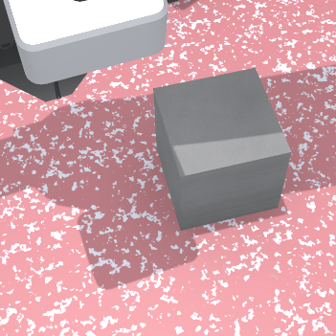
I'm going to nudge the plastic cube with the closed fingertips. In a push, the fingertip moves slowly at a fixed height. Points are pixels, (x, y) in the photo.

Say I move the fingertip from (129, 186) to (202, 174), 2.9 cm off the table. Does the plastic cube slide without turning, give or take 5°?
No
